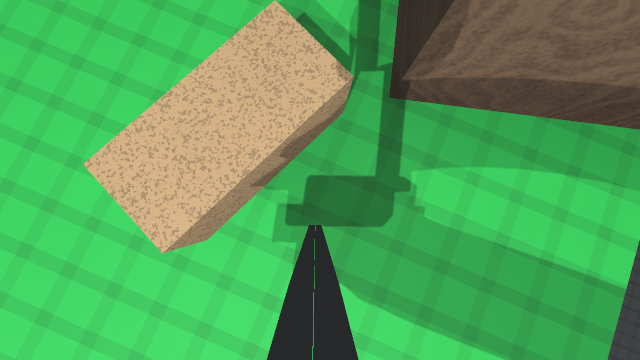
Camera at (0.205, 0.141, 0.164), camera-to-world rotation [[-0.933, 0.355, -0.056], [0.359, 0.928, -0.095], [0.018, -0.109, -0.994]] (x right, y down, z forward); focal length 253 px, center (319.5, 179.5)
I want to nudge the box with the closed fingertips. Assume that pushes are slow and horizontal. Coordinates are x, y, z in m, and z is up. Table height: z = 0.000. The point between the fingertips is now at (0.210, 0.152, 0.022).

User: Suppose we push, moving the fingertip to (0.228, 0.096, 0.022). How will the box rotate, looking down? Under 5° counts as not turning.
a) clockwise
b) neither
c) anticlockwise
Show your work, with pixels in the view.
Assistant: The push goes from (315, 229) to (250, 147).
In the view, it goes mostly up.
The center of mass is at (237, 133).
The push's line passes through the center of mass.
Pushing up, through the center of mass, slides it with almost no turn.
Answer: b

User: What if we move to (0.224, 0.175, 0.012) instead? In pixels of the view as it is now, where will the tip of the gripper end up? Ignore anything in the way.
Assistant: (307, 274)

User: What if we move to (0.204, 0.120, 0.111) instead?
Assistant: (288, 114)
